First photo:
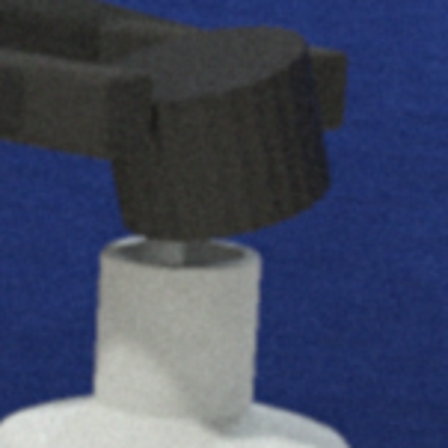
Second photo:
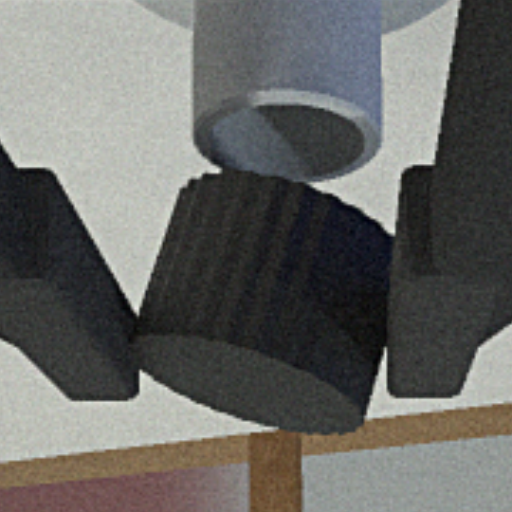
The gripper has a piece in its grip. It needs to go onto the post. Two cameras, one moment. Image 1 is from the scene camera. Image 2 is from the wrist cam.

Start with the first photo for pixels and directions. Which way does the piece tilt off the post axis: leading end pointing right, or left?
Right
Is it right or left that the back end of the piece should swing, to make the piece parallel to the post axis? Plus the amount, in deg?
Right, 13°
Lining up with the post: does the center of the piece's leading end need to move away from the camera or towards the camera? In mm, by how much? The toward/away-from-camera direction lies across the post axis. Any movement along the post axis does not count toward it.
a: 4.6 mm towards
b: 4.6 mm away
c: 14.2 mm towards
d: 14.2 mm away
b
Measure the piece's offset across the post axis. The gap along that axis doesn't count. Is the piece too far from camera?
No
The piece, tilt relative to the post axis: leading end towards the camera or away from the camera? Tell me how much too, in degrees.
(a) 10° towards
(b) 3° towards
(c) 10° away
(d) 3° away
c
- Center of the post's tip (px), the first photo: x=180, y=251
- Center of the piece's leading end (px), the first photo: x=226, y=201
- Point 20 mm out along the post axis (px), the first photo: x=189, y=97
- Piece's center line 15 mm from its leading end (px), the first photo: x=205, y=90
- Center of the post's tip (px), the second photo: x=287, y=143
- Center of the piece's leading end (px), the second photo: x=293, y=238
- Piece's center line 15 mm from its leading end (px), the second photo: x=255, y=359
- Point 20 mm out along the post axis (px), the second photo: x=287, y=323
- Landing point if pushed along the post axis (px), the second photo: x=293, y=173
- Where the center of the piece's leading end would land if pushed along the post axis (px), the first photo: x=223, y=260
